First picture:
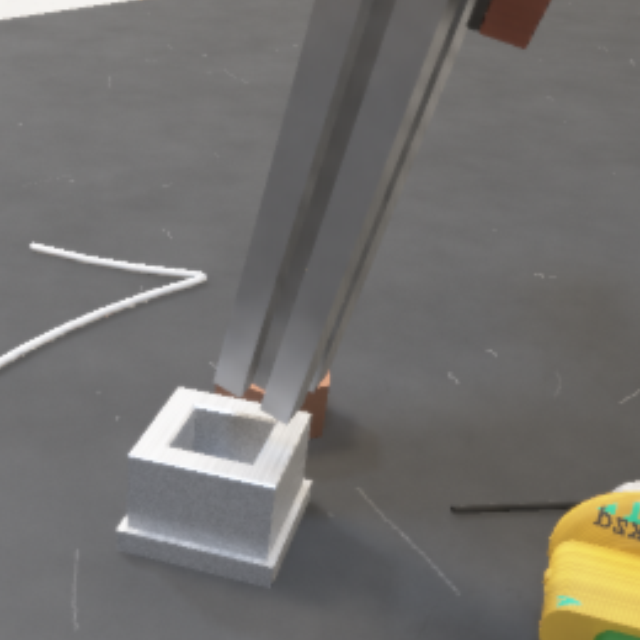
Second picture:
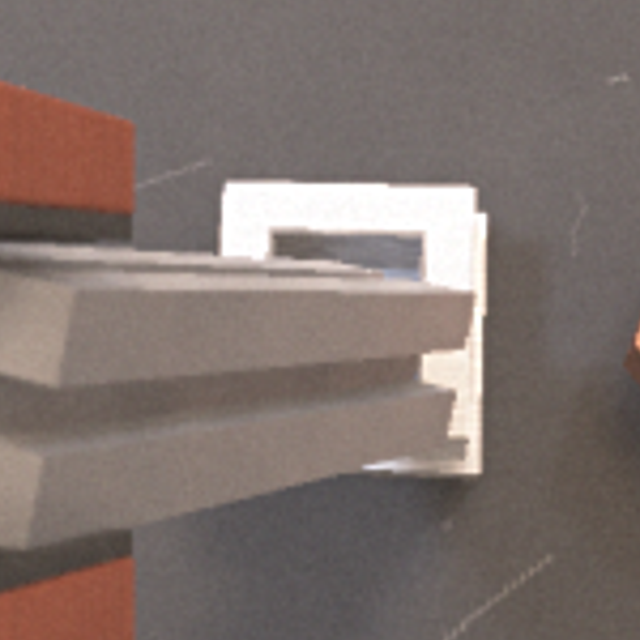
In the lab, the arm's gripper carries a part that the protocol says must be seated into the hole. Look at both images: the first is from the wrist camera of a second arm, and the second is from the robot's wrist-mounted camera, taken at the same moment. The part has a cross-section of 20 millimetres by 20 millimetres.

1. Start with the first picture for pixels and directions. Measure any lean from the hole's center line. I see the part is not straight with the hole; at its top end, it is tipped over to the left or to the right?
It is tipped to the right.

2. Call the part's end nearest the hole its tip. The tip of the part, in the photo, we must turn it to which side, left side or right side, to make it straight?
right

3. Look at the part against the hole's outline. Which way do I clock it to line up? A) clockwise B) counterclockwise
B

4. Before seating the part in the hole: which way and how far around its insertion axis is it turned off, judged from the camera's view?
clockwise 12°

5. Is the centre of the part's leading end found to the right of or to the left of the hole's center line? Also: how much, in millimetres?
10.2 mm right

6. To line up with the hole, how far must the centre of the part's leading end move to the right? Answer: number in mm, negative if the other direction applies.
-10.2

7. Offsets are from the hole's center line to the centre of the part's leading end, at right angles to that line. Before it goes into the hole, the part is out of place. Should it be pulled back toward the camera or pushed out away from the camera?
Pulled back

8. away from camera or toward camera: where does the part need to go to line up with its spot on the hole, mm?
toward camera, 4.3 mm

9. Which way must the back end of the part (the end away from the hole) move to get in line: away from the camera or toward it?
Away from the camera

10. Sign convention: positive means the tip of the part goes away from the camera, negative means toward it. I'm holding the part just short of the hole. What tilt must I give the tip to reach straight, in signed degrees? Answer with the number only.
-20
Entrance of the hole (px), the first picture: (223, 432)
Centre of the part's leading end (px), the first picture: (271, 378)
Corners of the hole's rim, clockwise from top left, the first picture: (195, 404), (276, 420), (253, 463), (167, 445)
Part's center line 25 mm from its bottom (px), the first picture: (297, 301)
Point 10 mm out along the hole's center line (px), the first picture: (225, 396)
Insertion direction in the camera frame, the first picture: [-0.03, 0.81, 0.59]
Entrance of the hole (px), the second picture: (343, 306)
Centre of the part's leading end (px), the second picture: (387, 352)
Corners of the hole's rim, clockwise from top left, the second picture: (271, 230), (422, 235), (416, 383), (263, 377)
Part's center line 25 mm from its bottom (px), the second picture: (320, 358)
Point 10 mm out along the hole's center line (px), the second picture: (340, 289)
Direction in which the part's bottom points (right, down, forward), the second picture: [0.42, 0.00, 0.91]
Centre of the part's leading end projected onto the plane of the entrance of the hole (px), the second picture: (389, 371)
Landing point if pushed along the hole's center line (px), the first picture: (266, 427)

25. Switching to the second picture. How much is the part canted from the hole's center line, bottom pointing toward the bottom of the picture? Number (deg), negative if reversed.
-12

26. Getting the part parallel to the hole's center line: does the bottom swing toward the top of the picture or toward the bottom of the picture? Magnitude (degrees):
12° down
